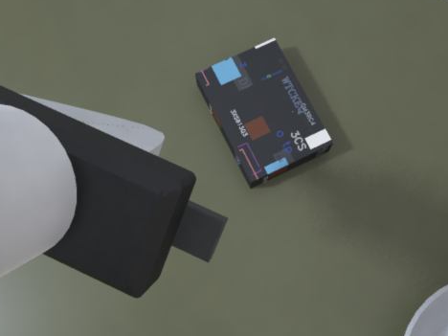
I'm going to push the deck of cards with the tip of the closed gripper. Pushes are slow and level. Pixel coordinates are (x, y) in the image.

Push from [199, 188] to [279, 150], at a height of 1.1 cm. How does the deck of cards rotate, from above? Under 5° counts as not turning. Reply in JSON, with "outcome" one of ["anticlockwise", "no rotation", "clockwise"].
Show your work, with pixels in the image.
In the image, it goes mostly right.
The center of mass is at [262, 112].
The push's line passes below the center of mass.
Pushing right, below the center of mass, turns it counterclockwise.
Answer: {"outcome": "anticlockwise"}
